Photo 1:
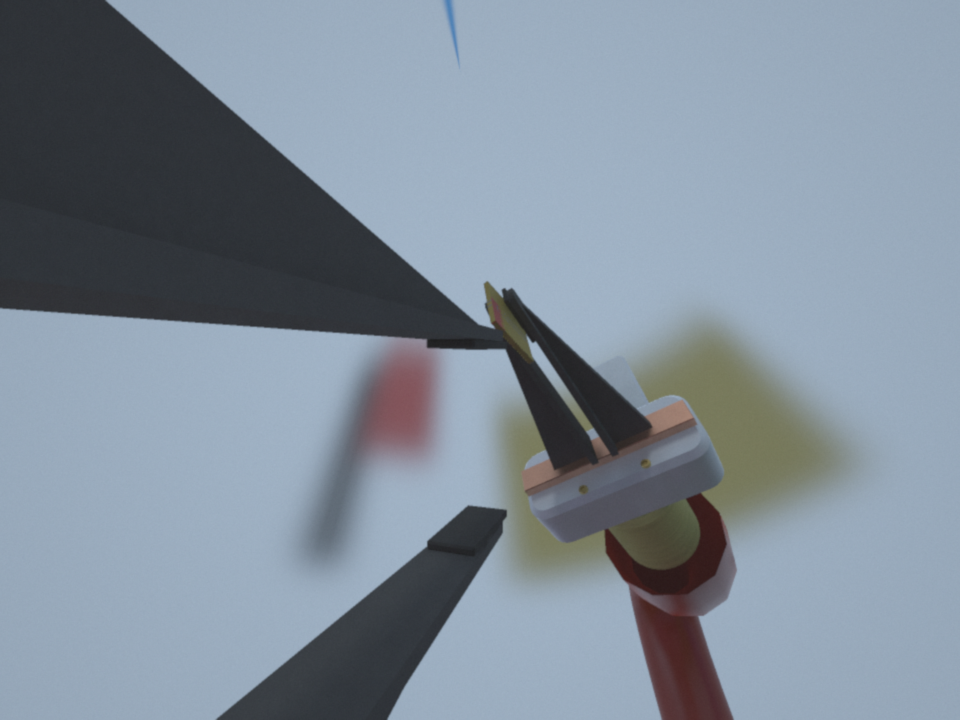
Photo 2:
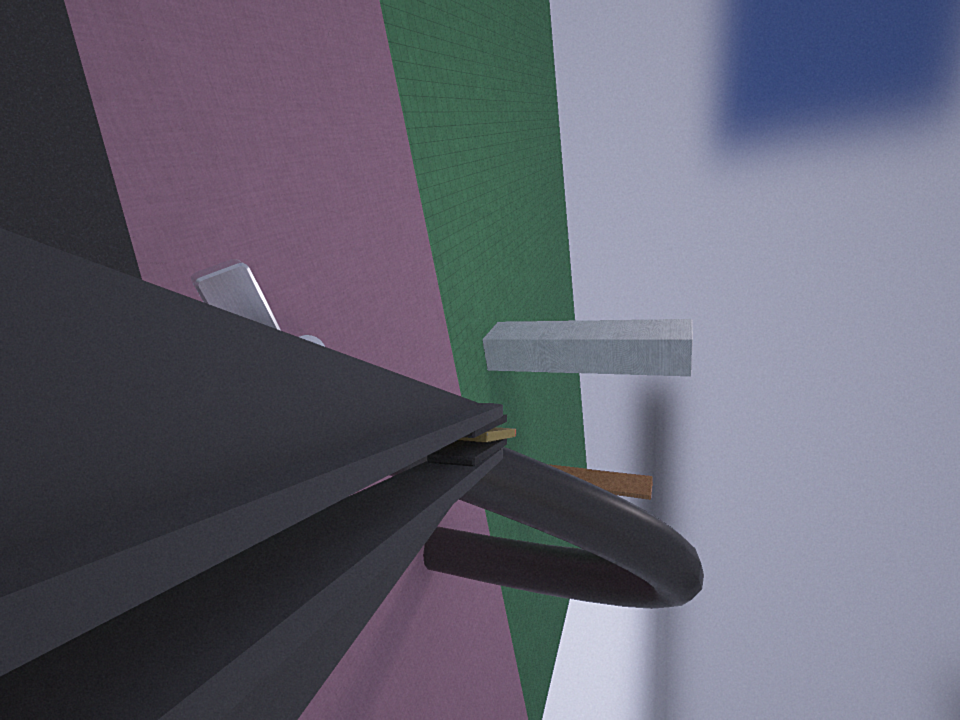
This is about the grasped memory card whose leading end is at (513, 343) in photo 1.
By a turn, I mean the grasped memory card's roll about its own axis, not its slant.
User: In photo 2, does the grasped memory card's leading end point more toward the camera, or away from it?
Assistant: Away
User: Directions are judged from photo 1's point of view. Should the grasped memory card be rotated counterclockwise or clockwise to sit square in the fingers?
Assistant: Clockwise
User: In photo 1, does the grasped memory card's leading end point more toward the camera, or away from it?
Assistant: Toward
